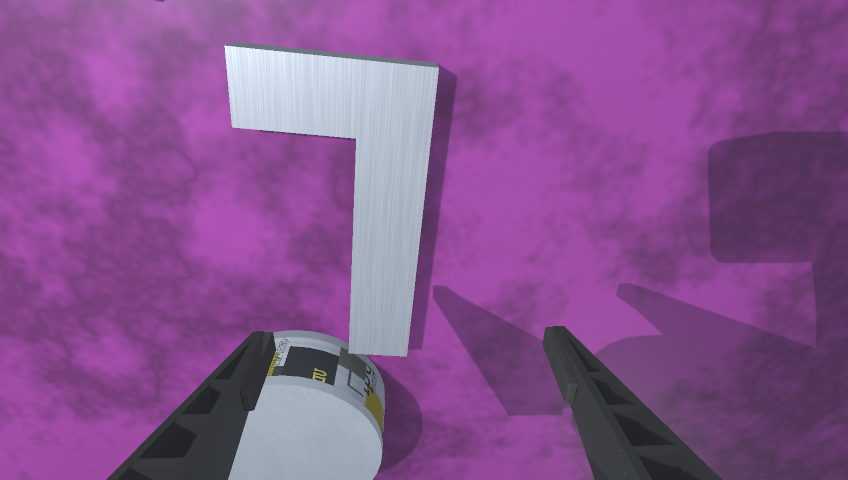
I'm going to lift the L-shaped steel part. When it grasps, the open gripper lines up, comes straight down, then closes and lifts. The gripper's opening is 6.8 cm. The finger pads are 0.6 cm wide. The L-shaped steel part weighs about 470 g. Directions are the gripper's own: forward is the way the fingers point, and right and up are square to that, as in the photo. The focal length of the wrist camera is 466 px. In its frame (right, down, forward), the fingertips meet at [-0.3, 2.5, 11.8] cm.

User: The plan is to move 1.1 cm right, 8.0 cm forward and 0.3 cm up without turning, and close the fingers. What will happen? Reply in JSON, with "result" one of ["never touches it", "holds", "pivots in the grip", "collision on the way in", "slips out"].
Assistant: {"result": "holds"}

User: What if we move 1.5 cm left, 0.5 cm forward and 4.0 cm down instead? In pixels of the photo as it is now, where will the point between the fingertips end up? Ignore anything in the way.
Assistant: [363, 431]

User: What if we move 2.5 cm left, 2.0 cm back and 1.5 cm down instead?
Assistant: [305, 447]

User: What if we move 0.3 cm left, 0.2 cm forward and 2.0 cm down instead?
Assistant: [401, 389]

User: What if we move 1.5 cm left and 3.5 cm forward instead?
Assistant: [361, 267]
